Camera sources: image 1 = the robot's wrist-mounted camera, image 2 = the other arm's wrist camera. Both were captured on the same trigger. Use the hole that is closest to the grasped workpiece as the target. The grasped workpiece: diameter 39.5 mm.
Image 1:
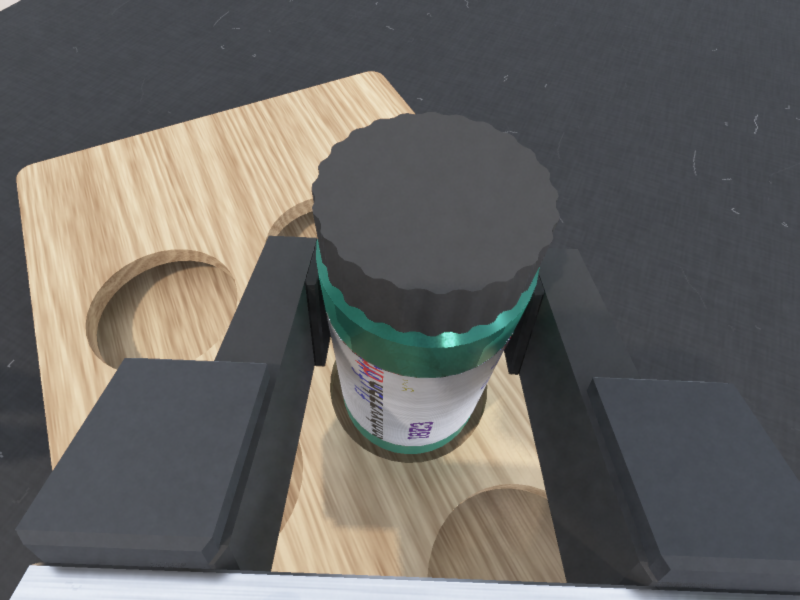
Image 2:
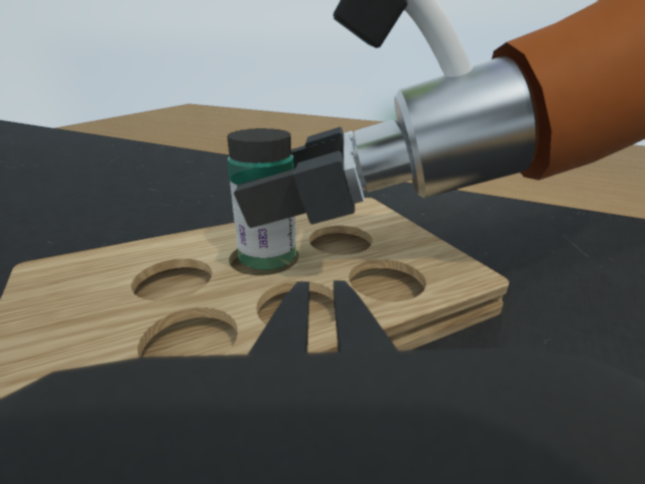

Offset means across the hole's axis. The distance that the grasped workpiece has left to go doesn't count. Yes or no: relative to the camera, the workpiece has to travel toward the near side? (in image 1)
No
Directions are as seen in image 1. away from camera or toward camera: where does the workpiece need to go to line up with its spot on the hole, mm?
away from camera, 2.5 mm
